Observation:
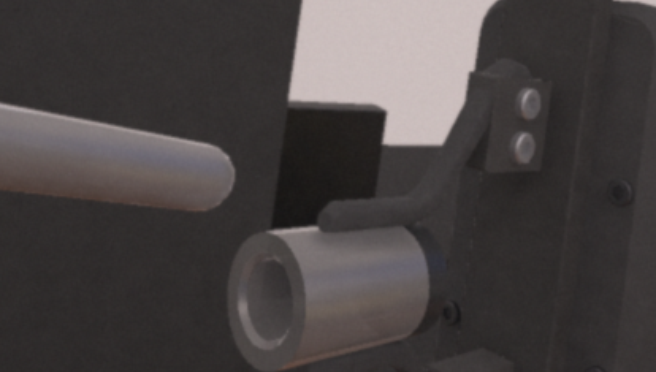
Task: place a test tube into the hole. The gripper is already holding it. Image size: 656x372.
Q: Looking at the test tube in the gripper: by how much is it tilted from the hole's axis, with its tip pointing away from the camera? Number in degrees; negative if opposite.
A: +8
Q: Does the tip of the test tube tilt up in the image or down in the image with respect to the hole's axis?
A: down
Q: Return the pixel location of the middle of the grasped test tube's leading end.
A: x=225, y=181
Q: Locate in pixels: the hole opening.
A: x=264, y=300
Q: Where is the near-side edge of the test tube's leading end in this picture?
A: x=235, y=179
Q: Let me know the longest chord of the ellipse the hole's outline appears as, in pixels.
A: 84
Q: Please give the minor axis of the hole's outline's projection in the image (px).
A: 47
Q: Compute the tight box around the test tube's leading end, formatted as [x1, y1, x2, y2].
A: [215, 166, 235, 195]
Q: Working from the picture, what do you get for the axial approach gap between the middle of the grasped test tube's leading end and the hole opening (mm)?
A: 7.3
